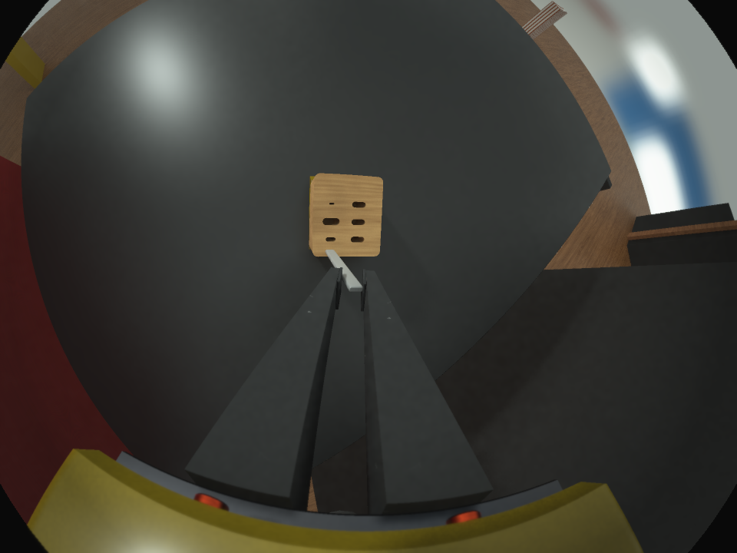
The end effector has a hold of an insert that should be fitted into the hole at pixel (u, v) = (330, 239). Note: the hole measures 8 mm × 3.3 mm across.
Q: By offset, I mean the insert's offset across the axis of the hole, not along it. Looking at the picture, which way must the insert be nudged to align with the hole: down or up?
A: Up
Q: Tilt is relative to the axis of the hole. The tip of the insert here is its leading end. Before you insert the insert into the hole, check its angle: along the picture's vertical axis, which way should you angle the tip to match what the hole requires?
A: Down
